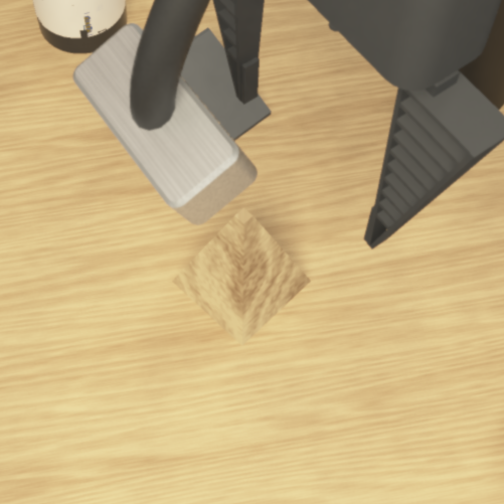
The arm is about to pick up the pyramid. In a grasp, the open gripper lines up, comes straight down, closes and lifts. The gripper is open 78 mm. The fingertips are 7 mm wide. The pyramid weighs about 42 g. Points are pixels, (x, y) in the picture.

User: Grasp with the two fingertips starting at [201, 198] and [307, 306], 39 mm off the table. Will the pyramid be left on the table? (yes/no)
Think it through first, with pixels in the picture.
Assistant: Way in: clear.
The fingers overlap it by 30 mm from their tips.
Width at the pads: 26 mm
Once gripped, the pads press on it about 20° from head-on.
Weight: about 42 g
Center of mass: [242, 264], 2 mm horizontally from the middle of where it's gripped
The pads can hold that.
Answer: no
